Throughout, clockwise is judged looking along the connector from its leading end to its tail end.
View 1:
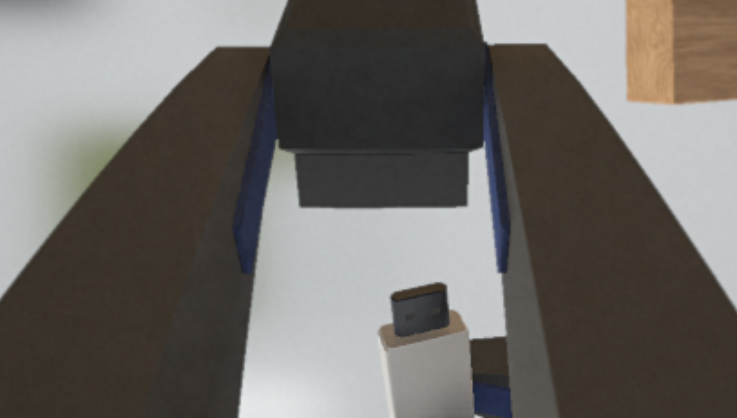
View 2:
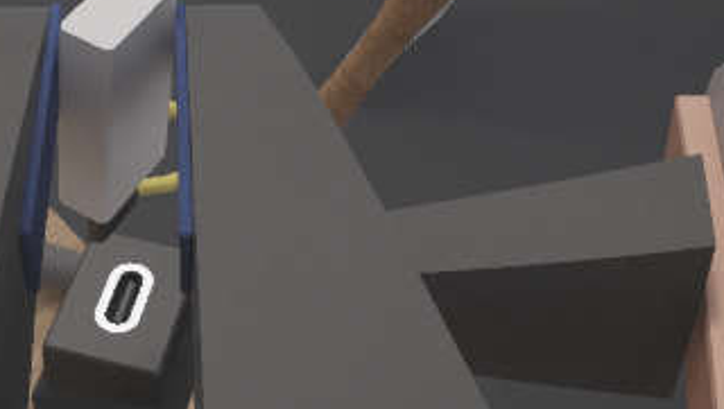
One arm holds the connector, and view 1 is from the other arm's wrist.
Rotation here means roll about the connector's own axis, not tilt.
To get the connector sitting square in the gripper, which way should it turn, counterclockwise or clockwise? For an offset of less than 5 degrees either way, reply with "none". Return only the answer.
Clockwise

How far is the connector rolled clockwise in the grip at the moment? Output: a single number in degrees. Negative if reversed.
-31

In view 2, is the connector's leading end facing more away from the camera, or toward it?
Away
